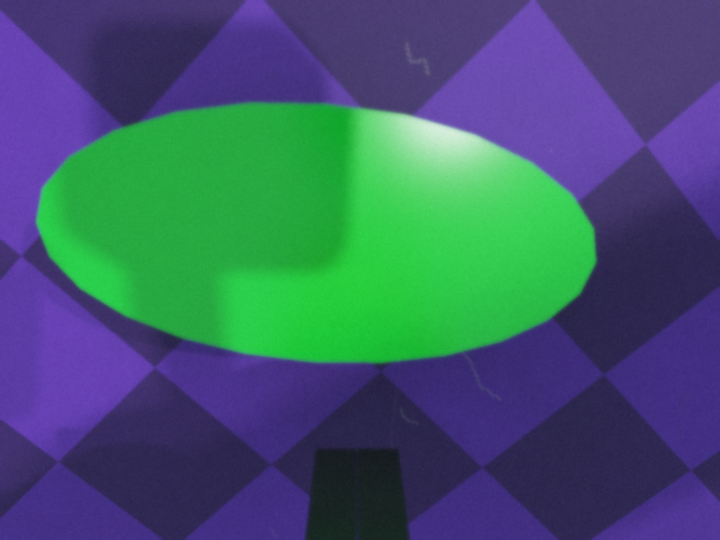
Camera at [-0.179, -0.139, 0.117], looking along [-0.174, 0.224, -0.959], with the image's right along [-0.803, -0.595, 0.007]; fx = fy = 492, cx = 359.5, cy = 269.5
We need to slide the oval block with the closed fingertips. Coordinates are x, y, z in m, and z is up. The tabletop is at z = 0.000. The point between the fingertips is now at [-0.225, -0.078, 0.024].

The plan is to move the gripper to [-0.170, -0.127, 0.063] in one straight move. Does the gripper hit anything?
No.

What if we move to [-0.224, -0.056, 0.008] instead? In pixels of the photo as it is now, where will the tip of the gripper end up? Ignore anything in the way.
[307, 487]

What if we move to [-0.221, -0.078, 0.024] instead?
[343, 466]
